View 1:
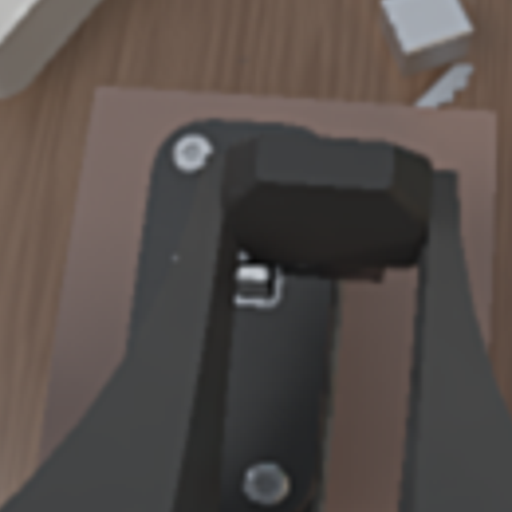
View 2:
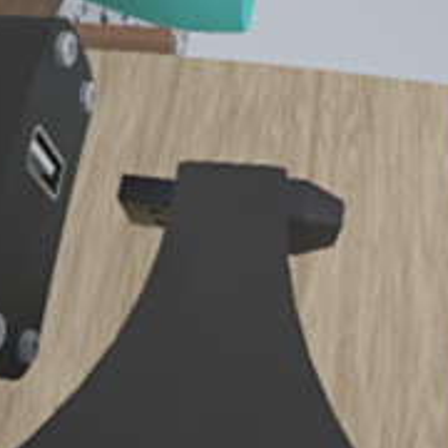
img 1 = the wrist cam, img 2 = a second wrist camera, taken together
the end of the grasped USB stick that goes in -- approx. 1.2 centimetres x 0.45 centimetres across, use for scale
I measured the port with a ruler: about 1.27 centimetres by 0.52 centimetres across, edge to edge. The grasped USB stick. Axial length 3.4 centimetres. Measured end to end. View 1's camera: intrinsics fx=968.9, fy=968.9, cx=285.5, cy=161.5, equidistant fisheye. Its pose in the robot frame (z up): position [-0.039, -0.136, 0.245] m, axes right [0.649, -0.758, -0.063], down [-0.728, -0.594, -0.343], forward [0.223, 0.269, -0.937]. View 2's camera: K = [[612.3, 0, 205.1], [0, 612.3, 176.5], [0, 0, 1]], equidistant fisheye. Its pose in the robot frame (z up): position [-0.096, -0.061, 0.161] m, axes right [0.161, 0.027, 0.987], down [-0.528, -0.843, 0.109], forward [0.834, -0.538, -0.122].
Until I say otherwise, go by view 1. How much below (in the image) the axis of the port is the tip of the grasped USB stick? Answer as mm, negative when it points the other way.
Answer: +1
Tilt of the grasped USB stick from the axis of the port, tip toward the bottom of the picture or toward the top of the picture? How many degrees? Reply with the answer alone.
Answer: Up, 0.1°
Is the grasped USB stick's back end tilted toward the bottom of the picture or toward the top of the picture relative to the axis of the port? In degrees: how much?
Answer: Down, 0.1°
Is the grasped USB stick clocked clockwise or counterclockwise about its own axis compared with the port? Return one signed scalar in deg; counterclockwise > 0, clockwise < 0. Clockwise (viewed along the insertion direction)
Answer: -0.1
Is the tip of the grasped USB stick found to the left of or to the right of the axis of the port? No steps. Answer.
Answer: Right
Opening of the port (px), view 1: x=226, y=276
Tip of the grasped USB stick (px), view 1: x=333, y=261
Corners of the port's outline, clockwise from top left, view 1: x=179, y=252, x=278, y=260, x=274, y=301, x=173, y=292
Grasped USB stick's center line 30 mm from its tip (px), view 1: x=326, y=175
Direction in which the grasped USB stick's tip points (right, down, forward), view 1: [0.07, 0.34, 0.94]
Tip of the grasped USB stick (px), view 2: x=126, y=199
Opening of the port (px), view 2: x=46, y=164
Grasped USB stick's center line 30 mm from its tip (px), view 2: x=315, y=222
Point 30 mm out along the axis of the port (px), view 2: x=256, y=187
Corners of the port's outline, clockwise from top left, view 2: x=37, y=127, x=63, y=165, x=55, y=197, x=27, y=162
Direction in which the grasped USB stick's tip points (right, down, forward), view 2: [-0.99, -0.11, 0.13]
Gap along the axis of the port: 9 mm
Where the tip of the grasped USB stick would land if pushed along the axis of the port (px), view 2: x=72, y=193
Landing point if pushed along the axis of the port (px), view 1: x=334, y=279
